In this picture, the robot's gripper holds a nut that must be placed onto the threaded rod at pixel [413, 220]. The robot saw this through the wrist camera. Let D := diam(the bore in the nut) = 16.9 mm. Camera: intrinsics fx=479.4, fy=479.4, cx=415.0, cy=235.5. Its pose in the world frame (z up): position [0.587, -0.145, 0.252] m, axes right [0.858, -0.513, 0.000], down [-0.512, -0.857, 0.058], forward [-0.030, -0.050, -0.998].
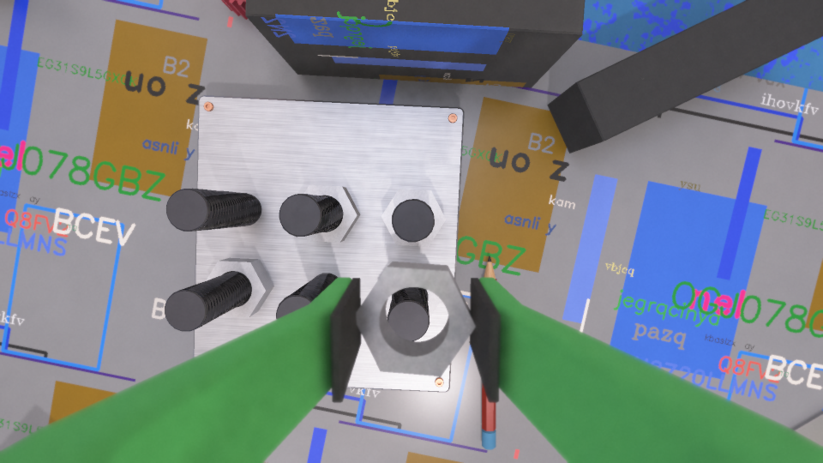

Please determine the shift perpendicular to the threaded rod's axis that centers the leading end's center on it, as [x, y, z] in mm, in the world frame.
[10.7, 20.4, 0.0]
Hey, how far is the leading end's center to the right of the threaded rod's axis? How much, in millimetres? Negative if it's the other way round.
1
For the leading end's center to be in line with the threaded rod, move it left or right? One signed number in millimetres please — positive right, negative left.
-1
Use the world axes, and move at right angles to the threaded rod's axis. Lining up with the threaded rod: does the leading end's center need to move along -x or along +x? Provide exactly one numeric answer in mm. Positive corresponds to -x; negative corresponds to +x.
-11
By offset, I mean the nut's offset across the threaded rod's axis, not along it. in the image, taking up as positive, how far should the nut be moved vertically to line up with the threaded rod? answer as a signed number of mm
+23 mm
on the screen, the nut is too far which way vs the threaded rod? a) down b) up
a
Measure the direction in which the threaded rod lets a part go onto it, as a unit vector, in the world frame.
[0.00, 0.00, -1.00]
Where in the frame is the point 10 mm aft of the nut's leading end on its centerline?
(414, 318)
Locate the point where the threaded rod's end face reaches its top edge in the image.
(413, 200)
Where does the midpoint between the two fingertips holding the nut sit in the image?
(415, 310)
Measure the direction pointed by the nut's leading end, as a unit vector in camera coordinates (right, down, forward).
[0.06, -0.05, 1.00]
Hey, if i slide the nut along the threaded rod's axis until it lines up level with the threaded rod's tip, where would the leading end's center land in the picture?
(416, 284)
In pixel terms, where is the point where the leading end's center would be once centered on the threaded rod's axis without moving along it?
(412, 225)
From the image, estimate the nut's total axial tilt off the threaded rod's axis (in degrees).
3
